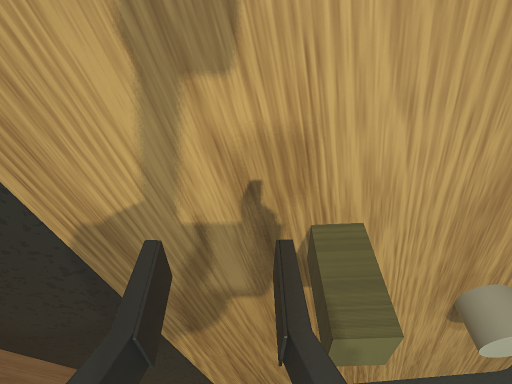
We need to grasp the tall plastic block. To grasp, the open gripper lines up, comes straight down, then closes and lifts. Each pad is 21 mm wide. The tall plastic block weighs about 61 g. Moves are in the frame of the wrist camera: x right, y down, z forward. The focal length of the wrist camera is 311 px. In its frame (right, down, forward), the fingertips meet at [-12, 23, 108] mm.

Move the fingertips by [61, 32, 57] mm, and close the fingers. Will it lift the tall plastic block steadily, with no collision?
Yes.
